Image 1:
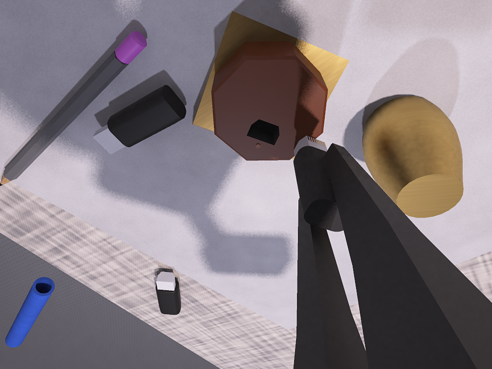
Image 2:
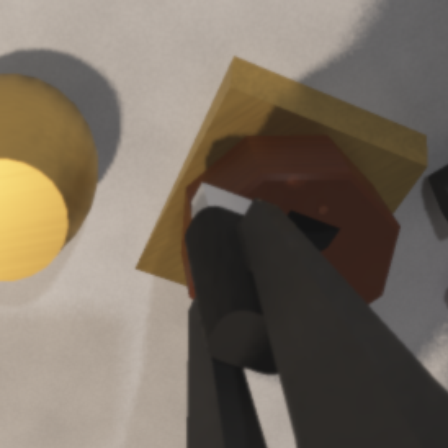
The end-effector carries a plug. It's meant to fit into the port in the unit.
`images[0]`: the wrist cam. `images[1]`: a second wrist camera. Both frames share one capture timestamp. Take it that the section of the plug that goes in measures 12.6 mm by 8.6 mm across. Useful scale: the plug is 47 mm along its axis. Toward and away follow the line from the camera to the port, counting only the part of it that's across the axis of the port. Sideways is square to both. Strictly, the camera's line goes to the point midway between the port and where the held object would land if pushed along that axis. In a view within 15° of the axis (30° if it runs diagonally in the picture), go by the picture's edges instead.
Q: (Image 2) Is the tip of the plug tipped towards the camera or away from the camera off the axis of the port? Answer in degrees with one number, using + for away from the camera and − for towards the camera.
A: -1
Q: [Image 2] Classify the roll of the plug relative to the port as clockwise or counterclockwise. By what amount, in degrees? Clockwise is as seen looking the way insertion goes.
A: 0°
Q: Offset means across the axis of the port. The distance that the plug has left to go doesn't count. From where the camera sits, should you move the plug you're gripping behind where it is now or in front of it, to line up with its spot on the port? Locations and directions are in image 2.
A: Behind
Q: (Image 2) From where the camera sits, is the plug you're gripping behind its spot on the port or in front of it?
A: In front
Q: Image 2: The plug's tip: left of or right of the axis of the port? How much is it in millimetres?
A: Left, 15.5 mm
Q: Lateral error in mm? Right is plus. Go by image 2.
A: -15.5 mm
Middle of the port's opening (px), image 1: (264,131)
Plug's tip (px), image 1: (310,146)
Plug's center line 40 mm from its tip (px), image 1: (326,203)
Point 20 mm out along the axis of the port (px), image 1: (266,156)
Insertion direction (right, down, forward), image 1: [0.00, -0.59, 0.81]
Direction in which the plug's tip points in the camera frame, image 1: [0.01, -0.58, 0.82]
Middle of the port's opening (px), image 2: (305,235)
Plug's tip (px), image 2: (218,207)
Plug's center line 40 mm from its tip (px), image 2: (250,320)
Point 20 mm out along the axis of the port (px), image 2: (328,286)
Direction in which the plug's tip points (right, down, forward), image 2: [0.01, -0.58, 0.82]
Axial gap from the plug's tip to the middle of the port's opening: 0.2 mm
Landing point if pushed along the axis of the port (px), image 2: (218,207)
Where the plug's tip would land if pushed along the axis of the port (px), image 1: (310,146)
